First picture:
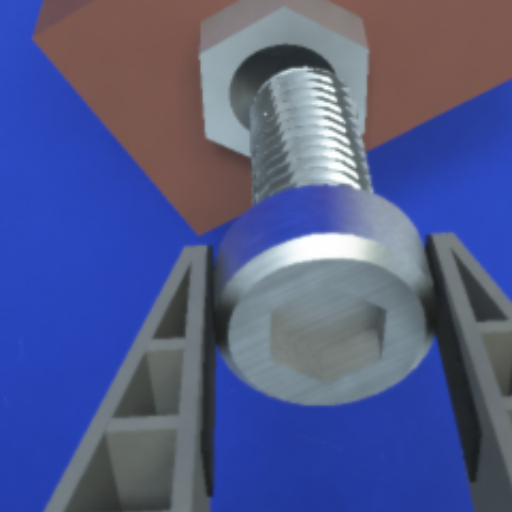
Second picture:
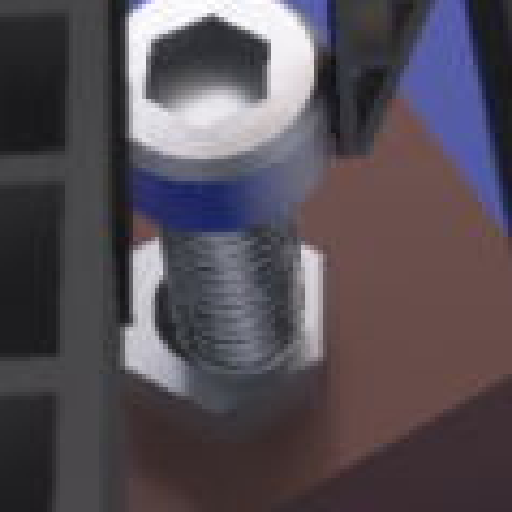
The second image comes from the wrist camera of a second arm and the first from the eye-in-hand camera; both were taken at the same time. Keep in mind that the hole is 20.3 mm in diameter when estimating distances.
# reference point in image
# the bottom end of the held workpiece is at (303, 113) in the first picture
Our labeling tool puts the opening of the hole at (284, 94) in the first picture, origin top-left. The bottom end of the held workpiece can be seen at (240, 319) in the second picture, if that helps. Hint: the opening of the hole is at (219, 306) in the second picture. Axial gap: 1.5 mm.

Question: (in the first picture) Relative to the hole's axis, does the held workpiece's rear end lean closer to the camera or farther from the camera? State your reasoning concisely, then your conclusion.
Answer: Tip at (303, 113)
50 mm back along its center line: (321, 283)
If it were straight, that would be at (322, 295)
The difference has a component of 11.4 px closer to the camera
At about 5.13 px/mm, that's 11.4 / 5.13 = 2.2 mm
Its rear end leans asin(2.2 / 50) = 3° that way, so its tip points farther from the camera
=> Closer
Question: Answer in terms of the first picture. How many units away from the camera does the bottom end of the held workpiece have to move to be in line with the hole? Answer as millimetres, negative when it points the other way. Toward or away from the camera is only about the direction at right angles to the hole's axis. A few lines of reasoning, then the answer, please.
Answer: The first picture: tip at (303, 113), hole at (284, 94)
The second picture: tip at (240, 319), hole at (219, 306)
Let g be the gap along the axis, d the offset away from the first picture's camera, and s the offset to the right in the first picture
s ≈ 3.0 mm
In the first picture it looks 3.5 mm out along the axis: 0.51 g + 0.86 d - 0.01 s = 3.5
In the second picture it looks -2.3 mm out along the axis: 0.47 g - 0.88 d - 0.07 s = -2.3
Solving: g = 1.5 mm, d = 3.2 mm
=> -3.2
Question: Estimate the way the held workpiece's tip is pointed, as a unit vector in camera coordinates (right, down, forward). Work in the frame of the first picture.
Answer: [-0.05, -0.63, 0.77]
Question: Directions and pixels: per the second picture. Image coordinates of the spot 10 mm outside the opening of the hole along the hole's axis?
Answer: (214, 273)
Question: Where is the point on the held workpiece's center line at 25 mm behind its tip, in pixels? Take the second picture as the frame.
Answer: (228, 227)
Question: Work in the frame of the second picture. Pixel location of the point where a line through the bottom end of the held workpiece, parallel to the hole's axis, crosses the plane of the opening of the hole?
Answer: (241, 324)
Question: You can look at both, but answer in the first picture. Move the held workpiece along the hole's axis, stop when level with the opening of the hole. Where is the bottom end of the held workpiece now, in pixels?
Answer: (302, 108)
